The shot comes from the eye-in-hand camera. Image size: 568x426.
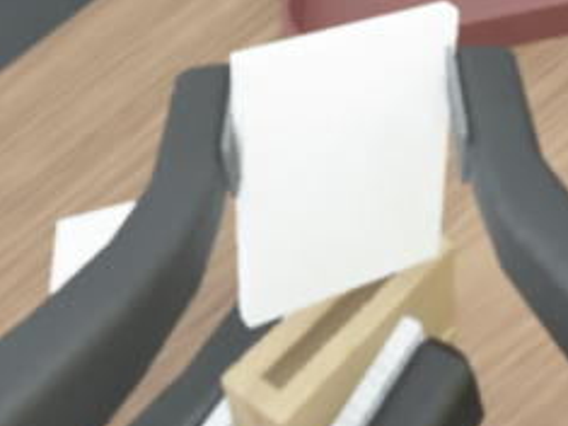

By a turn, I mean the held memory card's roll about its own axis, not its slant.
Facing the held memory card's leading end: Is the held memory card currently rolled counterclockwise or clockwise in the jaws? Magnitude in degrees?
clockwise, 30°
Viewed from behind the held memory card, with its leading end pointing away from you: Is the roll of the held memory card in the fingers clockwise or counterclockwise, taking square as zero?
counterclockwise
